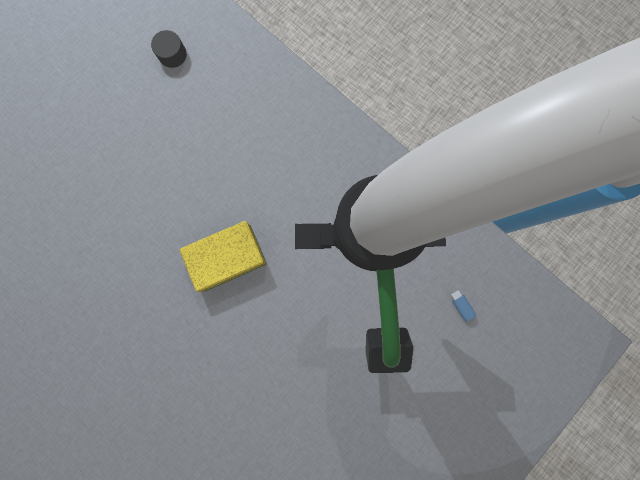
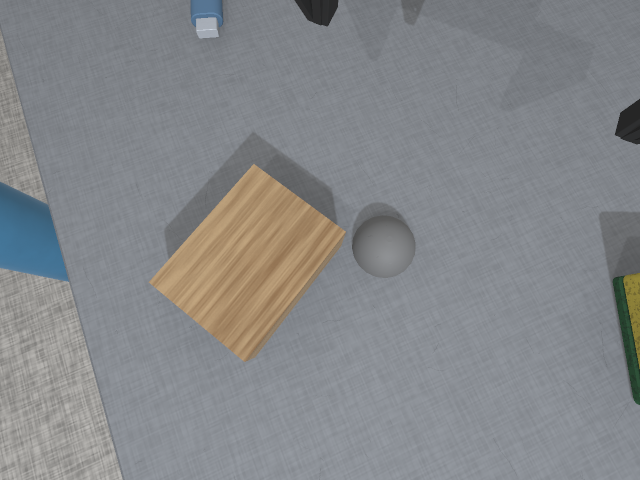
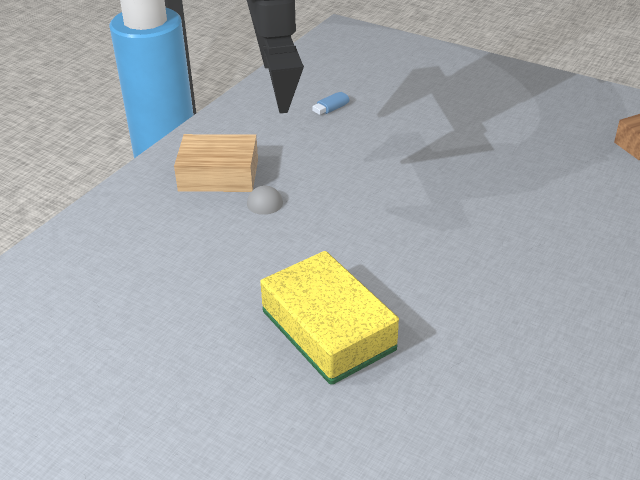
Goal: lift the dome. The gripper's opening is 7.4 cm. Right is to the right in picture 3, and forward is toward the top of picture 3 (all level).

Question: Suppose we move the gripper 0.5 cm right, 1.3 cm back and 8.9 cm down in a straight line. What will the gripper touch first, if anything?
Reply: Nothing
